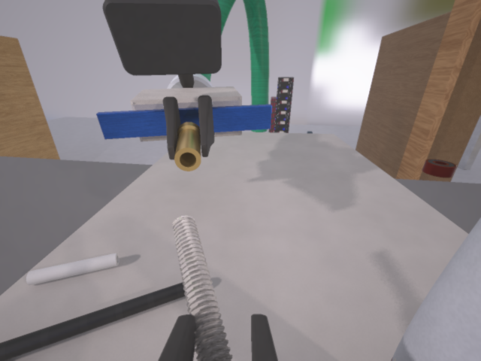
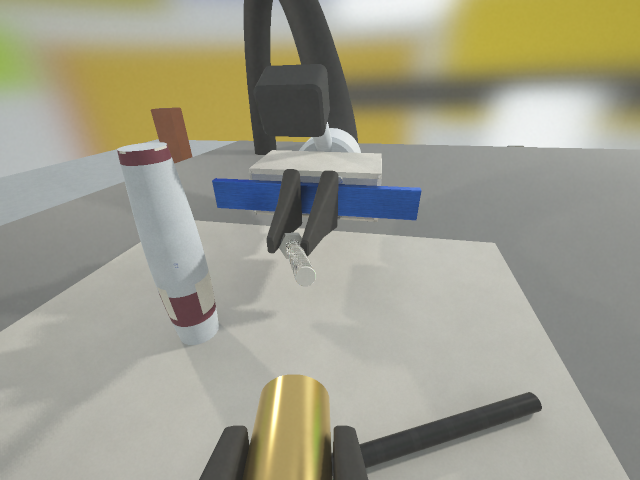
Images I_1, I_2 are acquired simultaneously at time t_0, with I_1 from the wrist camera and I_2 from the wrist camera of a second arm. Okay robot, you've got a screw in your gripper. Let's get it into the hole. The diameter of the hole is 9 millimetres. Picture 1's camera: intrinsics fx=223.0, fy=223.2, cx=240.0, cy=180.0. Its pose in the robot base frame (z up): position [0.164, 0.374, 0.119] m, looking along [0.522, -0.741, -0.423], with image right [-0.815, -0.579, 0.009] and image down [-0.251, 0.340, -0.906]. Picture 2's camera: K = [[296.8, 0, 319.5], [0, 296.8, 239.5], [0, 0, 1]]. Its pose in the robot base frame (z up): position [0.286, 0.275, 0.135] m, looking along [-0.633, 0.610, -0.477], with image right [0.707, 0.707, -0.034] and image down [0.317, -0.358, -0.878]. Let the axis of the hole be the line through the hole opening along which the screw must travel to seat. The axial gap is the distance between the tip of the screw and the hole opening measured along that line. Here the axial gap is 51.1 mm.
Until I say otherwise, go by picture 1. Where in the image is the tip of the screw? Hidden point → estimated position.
(183, 222)
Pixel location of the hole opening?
(187, 159)
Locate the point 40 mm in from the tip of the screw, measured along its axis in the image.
(213, 354)
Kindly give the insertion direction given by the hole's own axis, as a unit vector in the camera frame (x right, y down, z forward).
[-0.17, -0.51, 0.84]
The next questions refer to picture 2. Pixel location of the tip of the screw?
(305, 276)
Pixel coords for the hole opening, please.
(294, 400)
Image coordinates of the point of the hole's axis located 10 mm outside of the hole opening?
(298, 363)
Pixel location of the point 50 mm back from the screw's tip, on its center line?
(292, 244)
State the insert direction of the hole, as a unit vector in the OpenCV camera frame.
[0.00, 0.38, -0.93]
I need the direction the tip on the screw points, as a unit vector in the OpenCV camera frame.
[0.19, 0.22, -0.96]
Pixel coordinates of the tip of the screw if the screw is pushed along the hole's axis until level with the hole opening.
(294, 400)
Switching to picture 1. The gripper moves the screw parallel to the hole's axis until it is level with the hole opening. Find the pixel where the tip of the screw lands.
(187, 159)
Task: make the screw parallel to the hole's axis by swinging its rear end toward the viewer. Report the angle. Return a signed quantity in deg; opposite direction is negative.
7
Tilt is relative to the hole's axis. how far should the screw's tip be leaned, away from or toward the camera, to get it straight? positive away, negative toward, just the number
+7°
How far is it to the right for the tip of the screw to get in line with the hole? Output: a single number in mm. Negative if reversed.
0.0
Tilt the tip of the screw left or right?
Right
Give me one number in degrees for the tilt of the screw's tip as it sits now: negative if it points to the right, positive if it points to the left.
+12°
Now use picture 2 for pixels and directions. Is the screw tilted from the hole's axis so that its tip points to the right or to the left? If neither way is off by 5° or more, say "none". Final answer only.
Right
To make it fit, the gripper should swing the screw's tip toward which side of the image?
Left
